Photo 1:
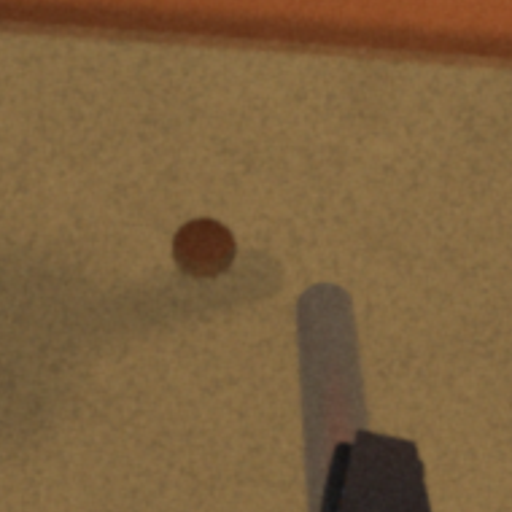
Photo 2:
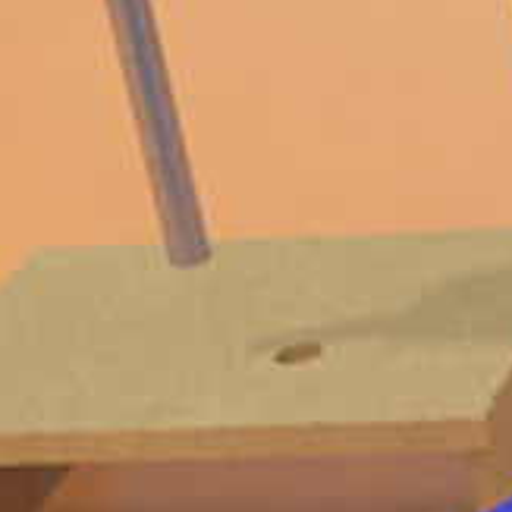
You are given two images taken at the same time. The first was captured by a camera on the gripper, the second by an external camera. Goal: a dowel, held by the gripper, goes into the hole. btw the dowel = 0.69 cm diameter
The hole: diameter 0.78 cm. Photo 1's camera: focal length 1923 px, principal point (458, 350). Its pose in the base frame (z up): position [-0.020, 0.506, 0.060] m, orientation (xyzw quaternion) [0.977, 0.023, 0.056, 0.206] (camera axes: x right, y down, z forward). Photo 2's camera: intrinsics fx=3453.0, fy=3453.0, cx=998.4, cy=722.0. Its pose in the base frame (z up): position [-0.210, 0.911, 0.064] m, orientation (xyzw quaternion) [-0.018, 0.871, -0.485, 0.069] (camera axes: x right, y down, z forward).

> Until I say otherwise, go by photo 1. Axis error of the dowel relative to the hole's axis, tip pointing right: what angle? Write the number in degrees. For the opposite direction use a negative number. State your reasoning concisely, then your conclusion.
Tip at (324, 309)
30 mm back along its center line: (335, 423)
If it were straight, that would be at (335, 423)
The difference has a component of 0.0 px right
At about 9.81 px/mm, that's 0.0 / 9.81 = 0.0 mm
Its back end leans asin(0.0 / 30) = 0° that way
Answer: 0
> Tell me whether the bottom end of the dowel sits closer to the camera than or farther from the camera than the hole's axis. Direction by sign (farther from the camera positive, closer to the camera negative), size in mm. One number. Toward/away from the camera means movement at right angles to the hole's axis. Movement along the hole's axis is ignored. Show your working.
Photo 1: tip at (324, 309), hole at (204, 249)
Photo 2: tip at (190, 259), hole at (297, 352)
Let g be the gap along the axis, d the offset away from photo 1's camera, and s the offset to the right in photo 1
s ≈ 14.2 mm
In photo 1 it looks 6.1 mm out along the axis: 0.36 g + 0.93 d - 0.08 s = 6.1
In photo 2 it looks 17.8 mm out along the axis: 0.92 g + 0.38 d + 0.13 s = 17.8
Solving: g = 16.8 mm, d = 1.3 mm
Answer: 1.3
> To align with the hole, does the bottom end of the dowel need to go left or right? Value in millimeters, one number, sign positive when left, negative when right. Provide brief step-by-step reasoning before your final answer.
Tip at (324, 309), hole at (204, 249)
Gap along the axis ≈ 17.0 mm
Pushed straight in, it lands at (319, 256)
Its miss has a component of 115.5 px right
Scale that way ≈ 8.12 px/mm
Offset = 115.5 / 8.12 = 14.2 mm
Answer: 14.2
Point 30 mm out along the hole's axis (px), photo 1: (198, 347)
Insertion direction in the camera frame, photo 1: [-0.10, -0.40, 0.91]
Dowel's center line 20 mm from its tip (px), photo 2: (162, 141)
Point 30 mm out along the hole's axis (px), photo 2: (258, 179)
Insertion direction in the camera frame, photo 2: [0.10, 0.85, 0.52]
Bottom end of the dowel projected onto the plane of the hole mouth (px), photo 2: (214, 355)
